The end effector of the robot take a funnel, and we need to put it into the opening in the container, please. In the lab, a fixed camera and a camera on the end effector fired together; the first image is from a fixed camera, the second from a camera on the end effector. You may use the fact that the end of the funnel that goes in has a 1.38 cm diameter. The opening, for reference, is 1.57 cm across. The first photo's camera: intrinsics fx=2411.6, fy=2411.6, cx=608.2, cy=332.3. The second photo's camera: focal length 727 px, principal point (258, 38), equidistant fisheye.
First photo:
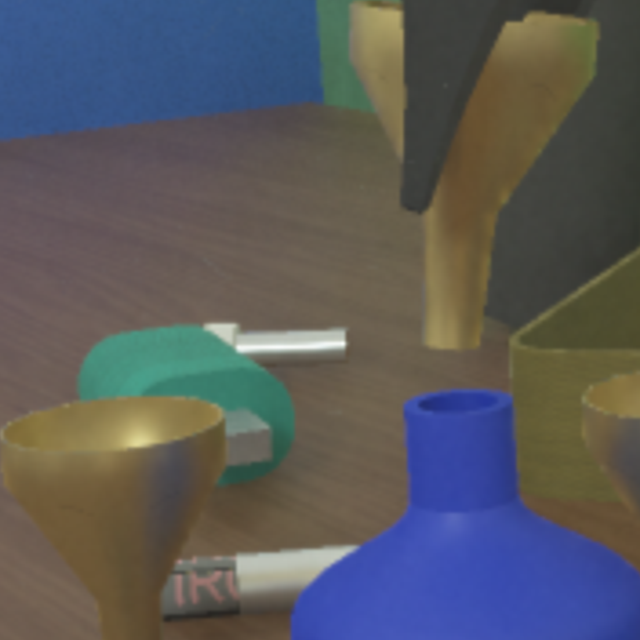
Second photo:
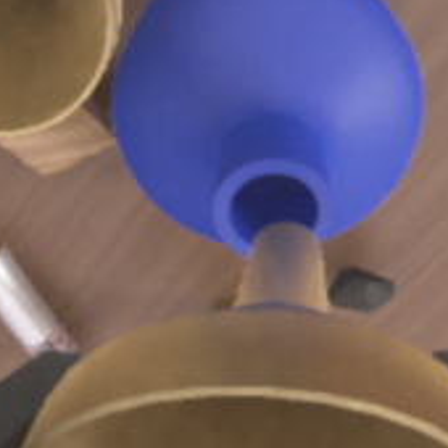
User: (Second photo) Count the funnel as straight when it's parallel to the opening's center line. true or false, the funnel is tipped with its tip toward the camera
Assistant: false

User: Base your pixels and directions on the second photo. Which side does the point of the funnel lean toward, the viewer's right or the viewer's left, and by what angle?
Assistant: The viewer's right, 4°

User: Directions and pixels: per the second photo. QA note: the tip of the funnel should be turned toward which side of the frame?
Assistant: Left

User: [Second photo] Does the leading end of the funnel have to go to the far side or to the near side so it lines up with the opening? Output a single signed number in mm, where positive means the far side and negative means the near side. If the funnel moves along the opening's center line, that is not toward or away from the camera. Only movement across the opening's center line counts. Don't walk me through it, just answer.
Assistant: -0.4

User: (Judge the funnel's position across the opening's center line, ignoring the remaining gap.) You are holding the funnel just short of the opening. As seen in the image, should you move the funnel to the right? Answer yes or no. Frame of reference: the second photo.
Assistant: No

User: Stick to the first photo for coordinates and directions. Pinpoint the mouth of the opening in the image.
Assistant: (458, 402)

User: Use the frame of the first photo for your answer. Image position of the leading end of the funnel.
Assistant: (450, 344)

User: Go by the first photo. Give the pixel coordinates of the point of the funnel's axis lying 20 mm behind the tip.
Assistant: (458, 241)

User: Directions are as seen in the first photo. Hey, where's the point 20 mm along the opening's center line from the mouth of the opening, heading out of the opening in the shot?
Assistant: (451, 301)

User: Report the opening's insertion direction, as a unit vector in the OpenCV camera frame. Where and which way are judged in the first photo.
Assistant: [0.05, 0.97, 0.22]

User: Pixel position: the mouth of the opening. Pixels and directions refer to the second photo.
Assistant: (274, 212)

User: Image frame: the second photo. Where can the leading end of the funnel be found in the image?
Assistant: (285, 253)

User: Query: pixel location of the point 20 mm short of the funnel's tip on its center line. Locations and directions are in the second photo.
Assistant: (280, 321)

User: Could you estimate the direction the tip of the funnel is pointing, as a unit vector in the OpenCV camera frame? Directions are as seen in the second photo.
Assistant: [0.07, -0.19, 0.98]

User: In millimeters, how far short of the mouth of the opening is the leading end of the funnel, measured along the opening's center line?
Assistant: 11.9 mm

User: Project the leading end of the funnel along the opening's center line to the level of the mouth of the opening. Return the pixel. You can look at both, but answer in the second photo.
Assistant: (282, 214)

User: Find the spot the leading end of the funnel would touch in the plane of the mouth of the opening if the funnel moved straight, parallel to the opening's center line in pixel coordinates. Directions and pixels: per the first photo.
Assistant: (454, 404)
